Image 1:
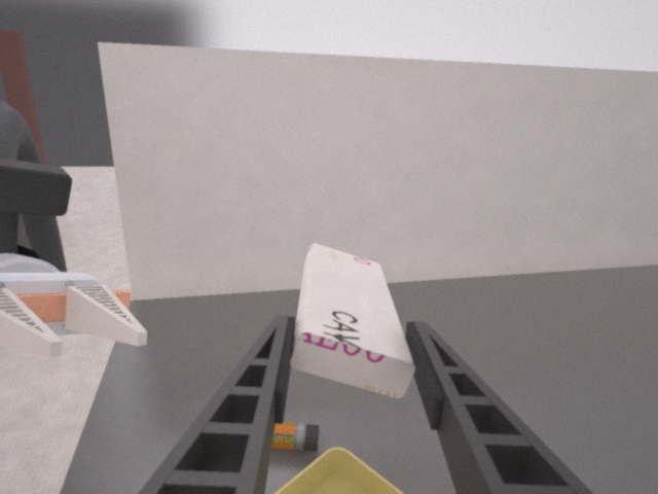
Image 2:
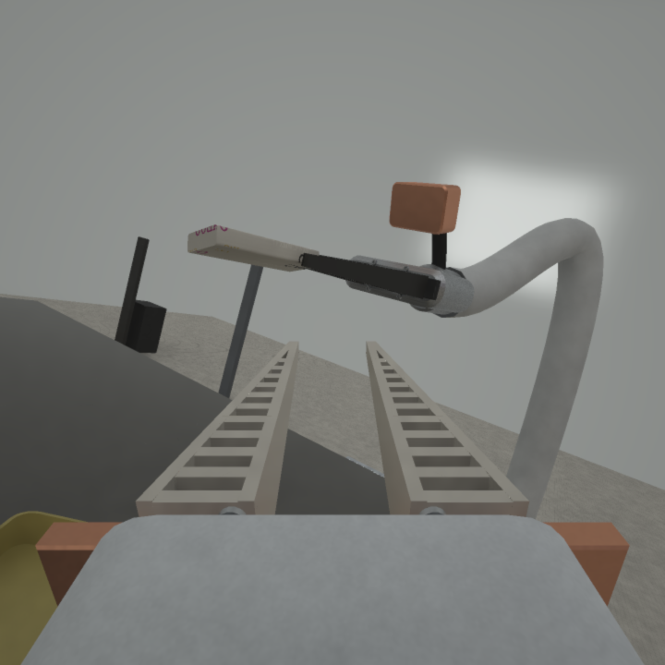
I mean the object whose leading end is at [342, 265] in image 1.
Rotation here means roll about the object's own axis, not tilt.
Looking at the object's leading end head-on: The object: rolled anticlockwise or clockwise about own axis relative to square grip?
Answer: Anticlockwise
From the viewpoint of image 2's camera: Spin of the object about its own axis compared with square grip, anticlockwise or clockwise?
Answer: Anticlockwise
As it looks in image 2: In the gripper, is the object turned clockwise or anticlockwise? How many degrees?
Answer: 16° anticlockwise
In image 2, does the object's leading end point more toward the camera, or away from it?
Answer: Toward
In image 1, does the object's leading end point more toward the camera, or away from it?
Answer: Away
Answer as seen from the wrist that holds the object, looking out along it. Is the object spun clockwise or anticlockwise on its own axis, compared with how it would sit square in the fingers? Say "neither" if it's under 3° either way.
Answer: Clockwise
